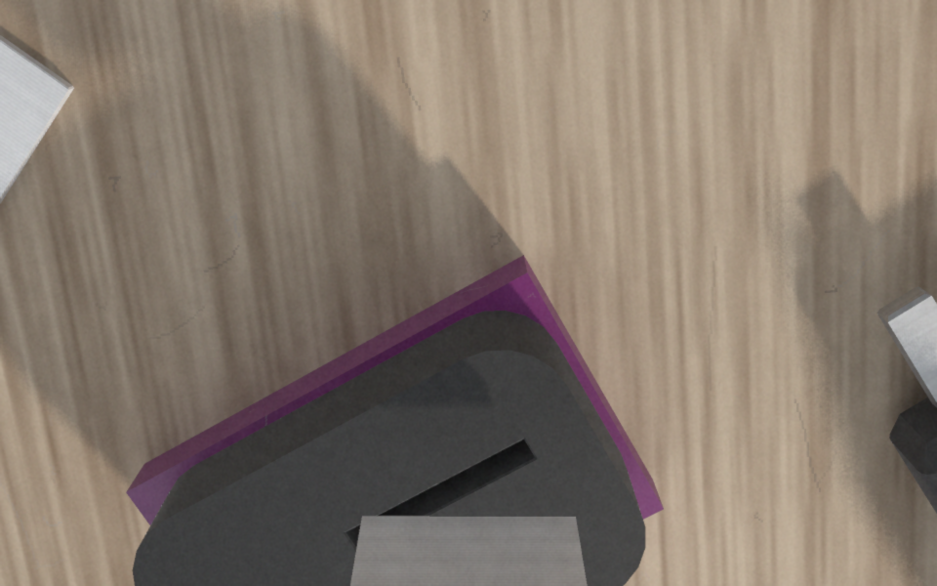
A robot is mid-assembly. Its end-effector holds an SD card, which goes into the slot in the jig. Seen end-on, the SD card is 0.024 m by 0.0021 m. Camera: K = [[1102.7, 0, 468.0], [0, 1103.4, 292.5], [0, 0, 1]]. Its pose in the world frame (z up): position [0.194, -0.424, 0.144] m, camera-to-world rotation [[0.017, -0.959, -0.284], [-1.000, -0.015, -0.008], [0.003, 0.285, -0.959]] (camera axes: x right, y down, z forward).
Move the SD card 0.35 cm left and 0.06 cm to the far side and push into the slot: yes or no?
No. Swing the SD card's tail end 4 degrees to the near side, pivoting on its leading end. Turn it 30 degrees counterclockwise, as seen from its tail end. Then make that move, and slide it straight in.
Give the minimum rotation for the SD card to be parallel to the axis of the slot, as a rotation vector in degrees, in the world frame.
[0, 4, 0]
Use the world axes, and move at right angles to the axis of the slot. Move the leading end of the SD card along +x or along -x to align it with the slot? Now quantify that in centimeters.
0.06 cm -x
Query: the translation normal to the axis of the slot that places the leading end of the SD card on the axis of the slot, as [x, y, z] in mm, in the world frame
[-0.6, 3.5, 0.0]
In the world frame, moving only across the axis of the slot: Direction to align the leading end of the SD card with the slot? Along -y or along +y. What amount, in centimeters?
0.35 cm +y
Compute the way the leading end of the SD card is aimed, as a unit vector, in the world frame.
[0.07, 0.00, -1.00]
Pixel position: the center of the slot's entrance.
(439, 496)
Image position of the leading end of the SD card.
(468, 523)
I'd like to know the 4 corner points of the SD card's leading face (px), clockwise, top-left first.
(362, 515), (575, 515), (574, 531), (362, 531)
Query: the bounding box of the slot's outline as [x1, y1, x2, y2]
[345, 439, 535, 550]
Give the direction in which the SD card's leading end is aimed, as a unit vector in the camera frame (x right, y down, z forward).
[0.00, -0.35, 0.94]
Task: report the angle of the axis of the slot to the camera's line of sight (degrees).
27
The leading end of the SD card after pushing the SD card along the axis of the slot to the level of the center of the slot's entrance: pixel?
(468, 491)
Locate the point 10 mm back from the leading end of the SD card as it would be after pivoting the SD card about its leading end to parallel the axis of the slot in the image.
(469, 570)
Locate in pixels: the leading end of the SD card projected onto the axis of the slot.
(438, 527)
